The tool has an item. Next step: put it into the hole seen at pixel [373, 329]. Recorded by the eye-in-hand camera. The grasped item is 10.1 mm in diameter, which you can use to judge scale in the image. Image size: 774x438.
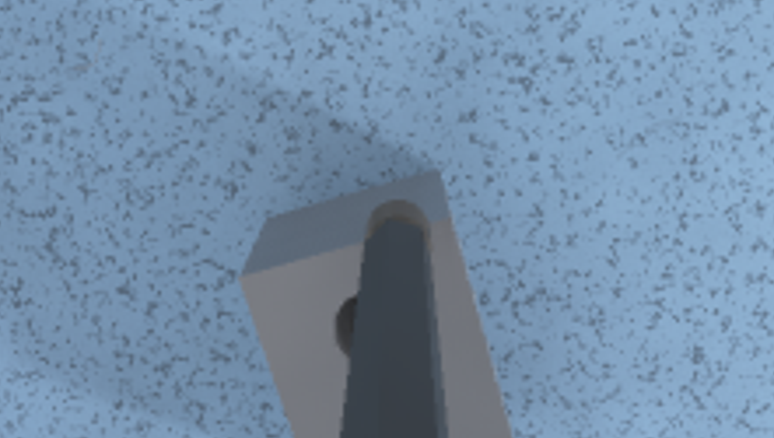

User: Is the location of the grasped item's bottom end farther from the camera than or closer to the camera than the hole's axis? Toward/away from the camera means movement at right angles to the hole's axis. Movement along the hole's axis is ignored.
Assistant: Closer
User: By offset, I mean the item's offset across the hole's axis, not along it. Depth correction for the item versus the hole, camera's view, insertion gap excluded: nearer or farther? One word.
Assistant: farther
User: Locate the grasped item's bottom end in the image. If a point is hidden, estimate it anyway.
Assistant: (398, 229)
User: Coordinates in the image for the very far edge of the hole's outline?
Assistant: (372, 367)
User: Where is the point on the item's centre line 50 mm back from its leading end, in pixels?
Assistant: (396, 332)
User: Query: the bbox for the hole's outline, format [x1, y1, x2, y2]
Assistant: [333, 292, 412, 366]
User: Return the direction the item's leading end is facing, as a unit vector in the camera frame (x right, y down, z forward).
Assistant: [0.01, -0.32, 0.95]
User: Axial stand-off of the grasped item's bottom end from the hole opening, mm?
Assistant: 1.3 mm
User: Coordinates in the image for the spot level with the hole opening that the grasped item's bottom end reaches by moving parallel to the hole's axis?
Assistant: (397, 227)
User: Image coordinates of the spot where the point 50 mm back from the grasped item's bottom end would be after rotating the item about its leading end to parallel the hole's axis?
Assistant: (400, 332)
